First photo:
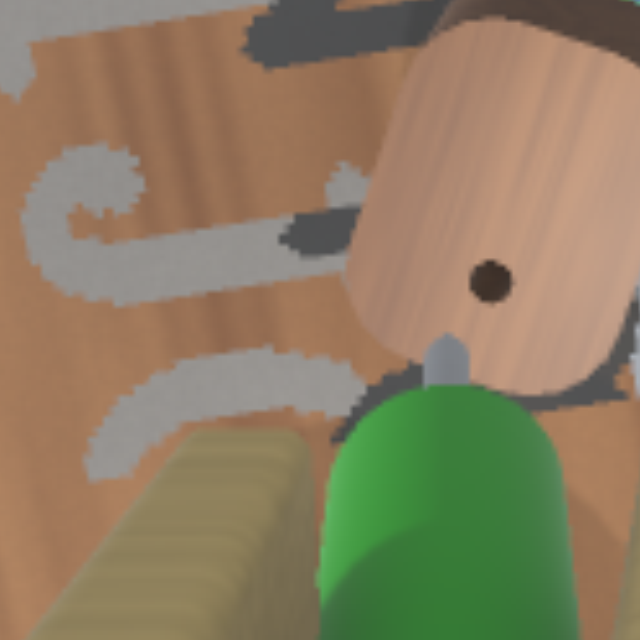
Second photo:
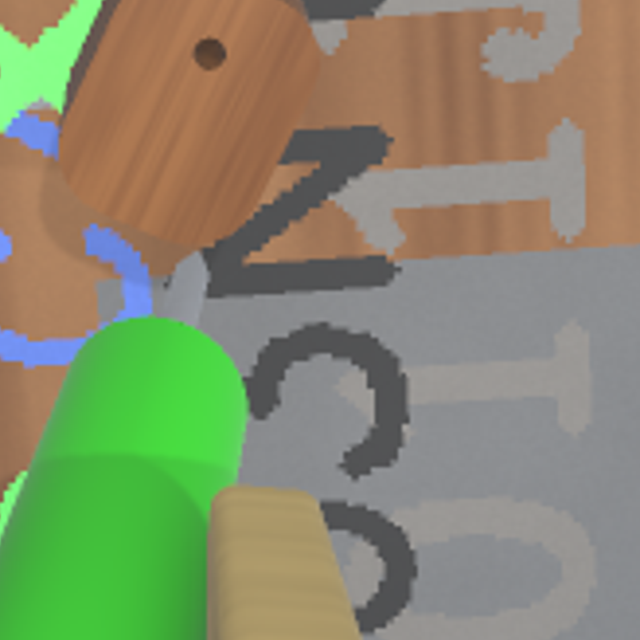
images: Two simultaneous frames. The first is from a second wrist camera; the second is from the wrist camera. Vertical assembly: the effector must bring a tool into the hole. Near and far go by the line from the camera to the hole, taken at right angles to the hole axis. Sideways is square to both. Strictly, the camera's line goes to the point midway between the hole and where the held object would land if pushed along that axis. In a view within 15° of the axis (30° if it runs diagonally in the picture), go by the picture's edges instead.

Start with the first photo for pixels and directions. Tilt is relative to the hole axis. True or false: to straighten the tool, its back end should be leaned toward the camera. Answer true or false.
false
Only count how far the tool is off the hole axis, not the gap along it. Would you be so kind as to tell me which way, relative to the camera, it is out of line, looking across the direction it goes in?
Toward the camera
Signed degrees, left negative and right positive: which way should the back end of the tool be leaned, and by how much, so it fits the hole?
-8°
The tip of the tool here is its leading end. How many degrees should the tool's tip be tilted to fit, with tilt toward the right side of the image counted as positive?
8°
